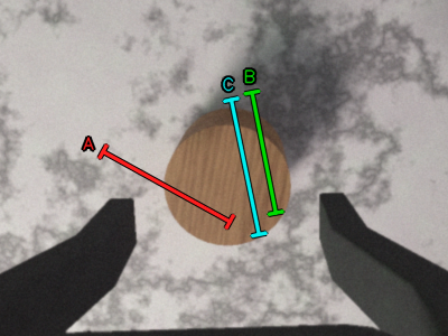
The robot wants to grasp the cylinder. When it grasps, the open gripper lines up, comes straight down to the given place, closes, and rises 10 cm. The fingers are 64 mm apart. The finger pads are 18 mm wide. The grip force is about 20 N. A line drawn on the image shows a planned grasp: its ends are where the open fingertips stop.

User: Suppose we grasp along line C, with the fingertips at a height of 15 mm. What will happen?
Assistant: It's held firmly, and lifts cleanly.
